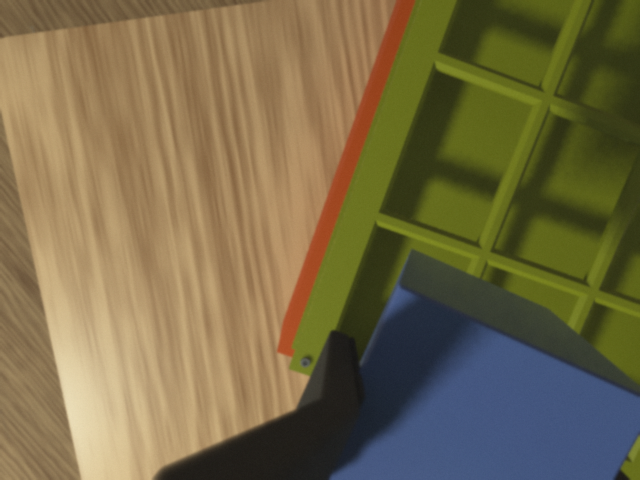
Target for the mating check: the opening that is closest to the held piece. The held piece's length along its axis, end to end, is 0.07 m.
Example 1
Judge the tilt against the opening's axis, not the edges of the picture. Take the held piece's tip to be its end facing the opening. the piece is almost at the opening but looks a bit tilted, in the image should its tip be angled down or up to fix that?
its tip should be angled up.
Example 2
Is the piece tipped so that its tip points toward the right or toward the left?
Its tip points toward the right.
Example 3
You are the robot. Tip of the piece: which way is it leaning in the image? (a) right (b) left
a
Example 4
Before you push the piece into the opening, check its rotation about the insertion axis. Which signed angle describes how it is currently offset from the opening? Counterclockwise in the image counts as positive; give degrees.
-3°
